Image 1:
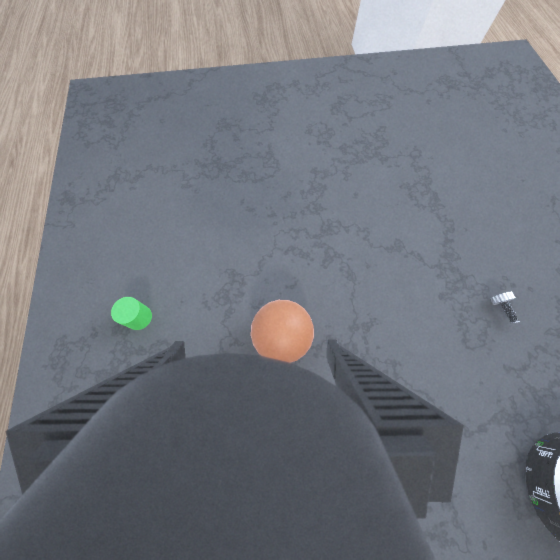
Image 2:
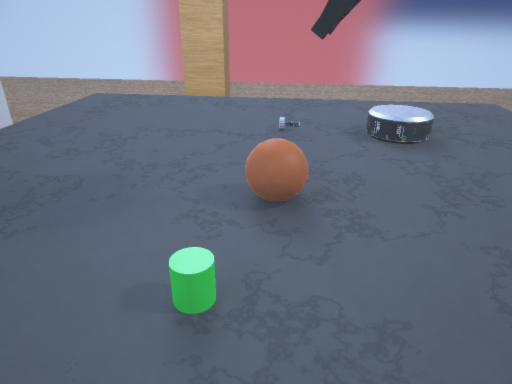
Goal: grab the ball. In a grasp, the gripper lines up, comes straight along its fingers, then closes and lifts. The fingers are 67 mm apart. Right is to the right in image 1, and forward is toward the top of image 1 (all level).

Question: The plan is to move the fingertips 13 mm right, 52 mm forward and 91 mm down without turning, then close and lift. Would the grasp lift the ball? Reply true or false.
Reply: false

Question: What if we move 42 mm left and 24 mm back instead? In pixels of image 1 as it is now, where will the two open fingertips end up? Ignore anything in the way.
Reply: (84, 405) and (236, 403)

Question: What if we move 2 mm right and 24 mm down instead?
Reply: (202, 356) and (323, 355)

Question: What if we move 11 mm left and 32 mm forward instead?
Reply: (171, 286) and (301, 285)

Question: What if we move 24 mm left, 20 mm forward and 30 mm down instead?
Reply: (164, 322) and (276, 321)

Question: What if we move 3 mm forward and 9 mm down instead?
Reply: (191, 346) and (323, 345)

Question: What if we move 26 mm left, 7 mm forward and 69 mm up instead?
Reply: (6, 285) and (267, 283)

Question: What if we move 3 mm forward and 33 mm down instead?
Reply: (203, 352) and (317, 350)

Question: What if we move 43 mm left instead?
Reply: (94, 349) and (236, 348)
